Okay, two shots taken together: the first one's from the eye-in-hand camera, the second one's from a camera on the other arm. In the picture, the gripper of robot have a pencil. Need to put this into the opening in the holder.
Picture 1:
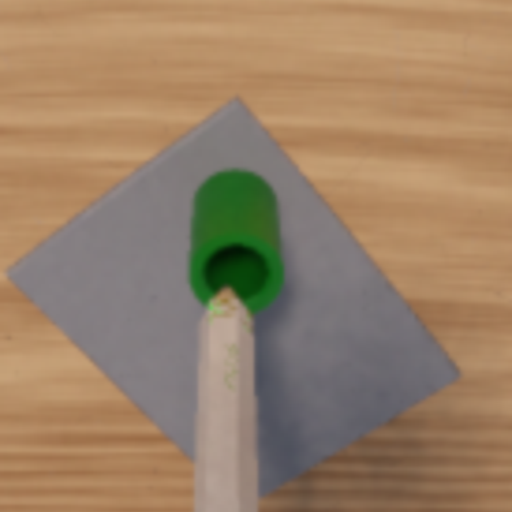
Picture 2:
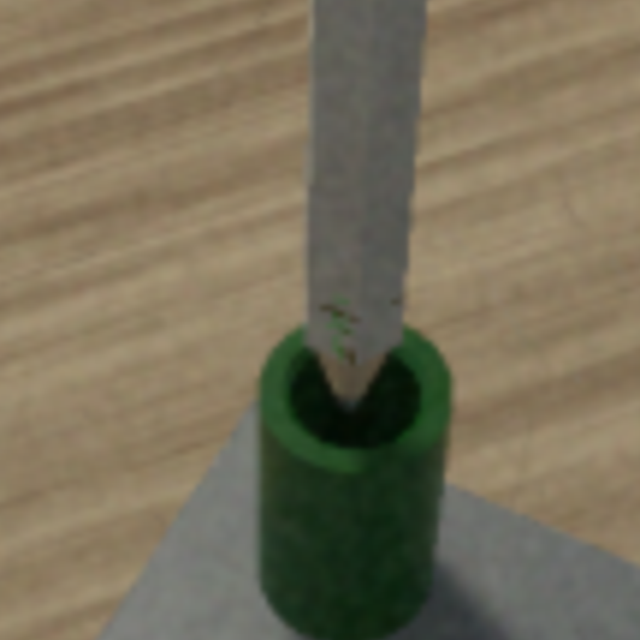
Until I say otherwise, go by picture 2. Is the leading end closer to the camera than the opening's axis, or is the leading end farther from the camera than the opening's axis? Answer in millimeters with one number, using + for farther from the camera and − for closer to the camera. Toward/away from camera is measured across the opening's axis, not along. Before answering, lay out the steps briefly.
Picture 2: leading end at (348, 406), opening at (356, 390)
Picture 1: leading end at (226, 288), opening at (236, 275)
Let g be the gap along the axis, d the offset away from picture 2's camera, and s the offset to the right in picture 2
s ≈ -0.6 mm
In picture 2 it looks -1.6 mm out along the axis: 0.6 g + 0.8 d = -1.6
In picture 1 it looks 2.5 mm out along the axis: 0.47 g - 0.77 d + 0.43 s = 2.5
Solving: g = 1.2 mm, d = -2.9 mm
Final answer: -2.9

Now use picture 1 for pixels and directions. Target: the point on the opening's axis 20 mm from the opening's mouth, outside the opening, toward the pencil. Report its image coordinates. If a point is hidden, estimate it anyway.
(237, 326)

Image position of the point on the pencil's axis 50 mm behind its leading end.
(226, 431)

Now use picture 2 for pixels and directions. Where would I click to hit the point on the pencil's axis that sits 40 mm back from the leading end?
(362, 104)

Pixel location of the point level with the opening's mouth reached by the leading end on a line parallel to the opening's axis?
(348, 414)

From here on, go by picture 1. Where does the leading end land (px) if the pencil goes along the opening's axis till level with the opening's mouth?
(226, 285)
